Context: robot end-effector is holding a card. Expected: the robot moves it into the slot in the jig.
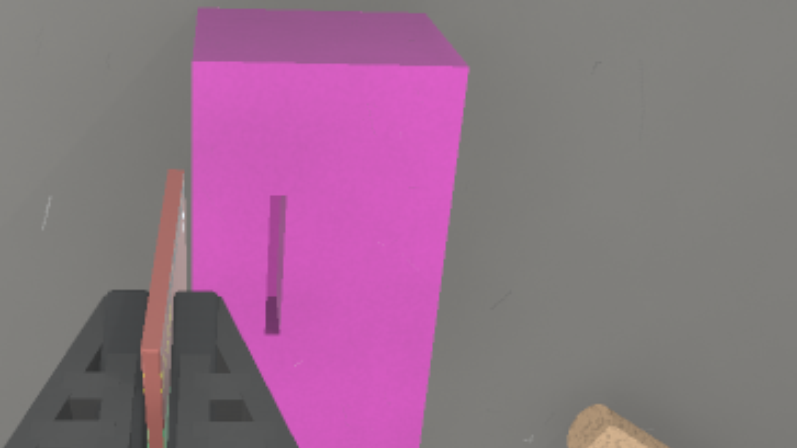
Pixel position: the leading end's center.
(178, 238)
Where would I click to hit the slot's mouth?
(275, 267)
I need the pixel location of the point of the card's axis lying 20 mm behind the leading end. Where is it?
(164, 344)
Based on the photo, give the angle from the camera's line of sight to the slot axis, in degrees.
27.5
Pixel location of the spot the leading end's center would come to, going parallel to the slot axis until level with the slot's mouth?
(181, 201)
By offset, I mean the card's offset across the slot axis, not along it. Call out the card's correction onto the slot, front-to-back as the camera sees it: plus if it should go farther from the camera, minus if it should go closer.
+11.5 mm
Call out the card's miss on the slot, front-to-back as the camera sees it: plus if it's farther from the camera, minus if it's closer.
-11.5 mm
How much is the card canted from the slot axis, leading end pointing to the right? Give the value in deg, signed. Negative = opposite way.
3.1
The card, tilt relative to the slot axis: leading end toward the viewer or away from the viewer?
toward
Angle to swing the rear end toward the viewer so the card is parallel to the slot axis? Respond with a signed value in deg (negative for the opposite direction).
15.2
